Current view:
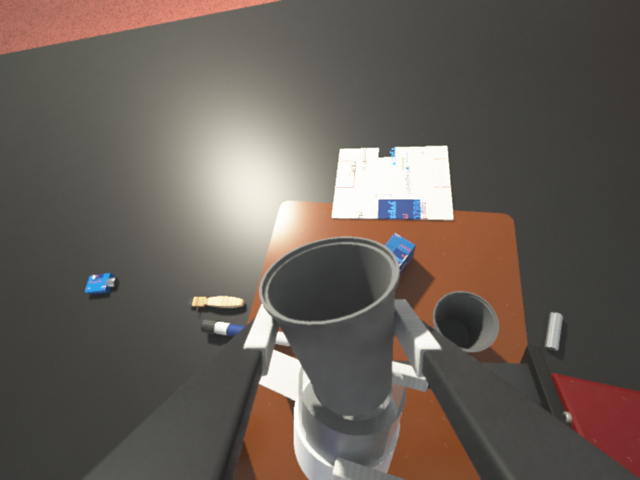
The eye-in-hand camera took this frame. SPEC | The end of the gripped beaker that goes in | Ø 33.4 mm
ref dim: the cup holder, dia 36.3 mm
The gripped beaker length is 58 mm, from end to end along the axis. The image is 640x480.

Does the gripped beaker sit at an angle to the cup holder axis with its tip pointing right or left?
right

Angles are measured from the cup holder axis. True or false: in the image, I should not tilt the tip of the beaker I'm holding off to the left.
False

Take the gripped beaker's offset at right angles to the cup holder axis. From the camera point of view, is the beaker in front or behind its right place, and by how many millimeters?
In front, 2.4 mm

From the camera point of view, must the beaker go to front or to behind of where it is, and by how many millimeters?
To behind, 2.4 mm
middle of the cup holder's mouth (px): (351, 379)
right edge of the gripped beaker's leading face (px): (392, 381)
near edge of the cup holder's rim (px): (345, 418)
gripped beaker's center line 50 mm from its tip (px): (331, 289)
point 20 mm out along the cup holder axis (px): (356, 349)
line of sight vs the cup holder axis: 37 degrees
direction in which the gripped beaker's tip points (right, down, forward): [0.21, 0.86, 0.46]
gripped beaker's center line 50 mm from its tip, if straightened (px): (367, 288)
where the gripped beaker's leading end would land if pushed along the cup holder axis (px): (352, 384)
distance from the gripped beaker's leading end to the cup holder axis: 2.5 mm
